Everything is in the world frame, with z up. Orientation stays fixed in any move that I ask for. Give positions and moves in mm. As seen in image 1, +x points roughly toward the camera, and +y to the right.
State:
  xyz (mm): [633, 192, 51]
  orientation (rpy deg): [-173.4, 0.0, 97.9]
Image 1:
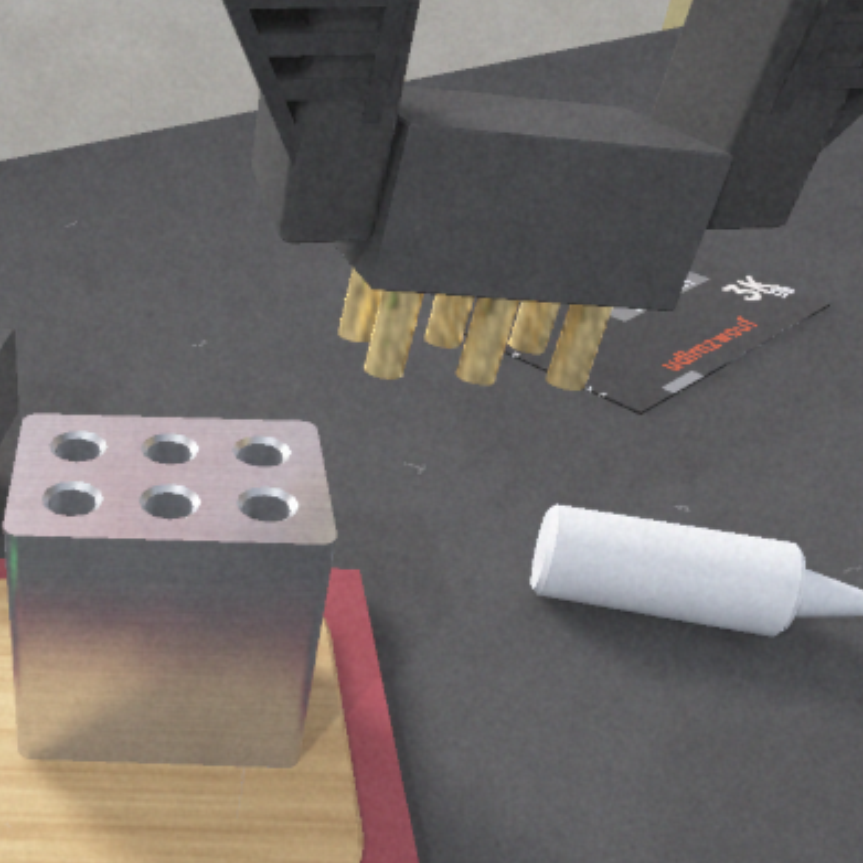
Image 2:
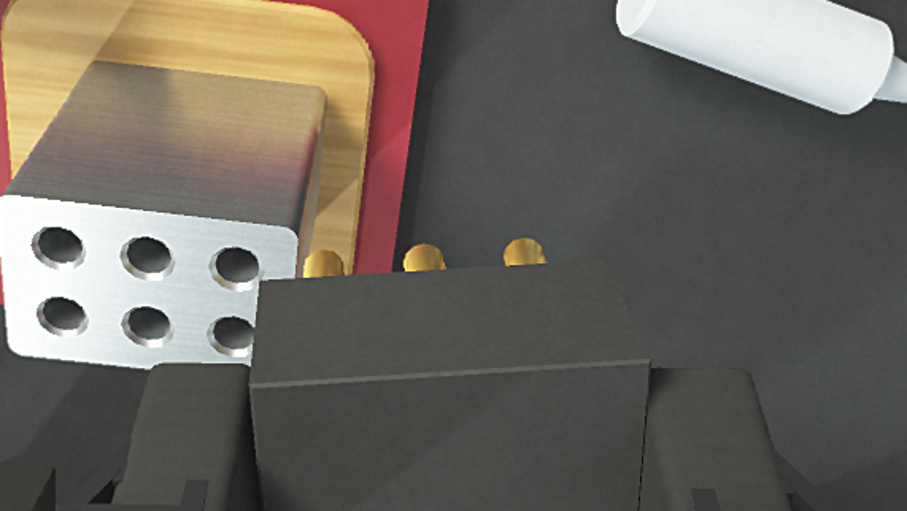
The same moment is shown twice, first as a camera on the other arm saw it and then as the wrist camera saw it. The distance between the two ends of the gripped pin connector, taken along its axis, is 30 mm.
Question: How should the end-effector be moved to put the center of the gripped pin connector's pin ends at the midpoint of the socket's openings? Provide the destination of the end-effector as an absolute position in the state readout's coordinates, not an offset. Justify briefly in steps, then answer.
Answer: Now at [633, 192, 51]
Move by [13, -37, -10]
x: 633 + 13 = 646
y: 192 - 37 = 155
z: 51 - 10 = 41
Answer: [646, 155, 41]

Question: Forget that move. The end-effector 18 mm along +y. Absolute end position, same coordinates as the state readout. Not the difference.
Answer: [633, 210, 51]
